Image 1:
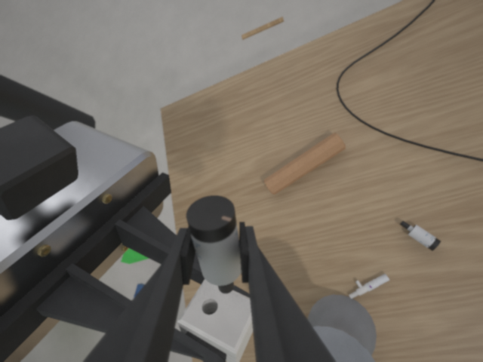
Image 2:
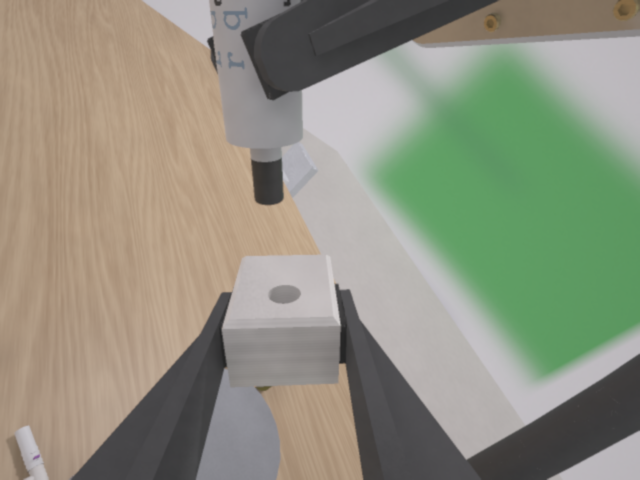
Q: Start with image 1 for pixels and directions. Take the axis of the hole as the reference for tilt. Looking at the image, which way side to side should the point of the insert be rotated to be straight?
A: Left
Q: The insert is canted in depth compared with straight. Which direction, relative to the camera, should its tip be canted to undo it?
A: Away from the camera
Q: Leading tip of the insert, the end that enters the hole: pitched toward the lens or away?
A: Toward the lens
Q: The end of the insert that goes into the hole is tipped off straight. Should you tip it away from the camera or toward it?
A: away
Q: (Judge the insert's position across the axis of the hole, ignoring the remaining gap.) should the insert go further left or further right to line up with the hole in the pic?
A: further left
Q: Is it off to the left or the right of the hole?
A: right
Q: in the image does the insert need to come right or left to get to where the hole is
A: left
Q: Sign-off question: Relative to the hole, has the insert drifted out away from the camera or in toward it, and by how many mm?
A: In toward the camera, 2 mm
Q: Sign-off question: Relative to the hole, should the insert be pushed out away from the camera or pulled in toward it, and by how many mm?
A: Out away from the camera, 2 mm
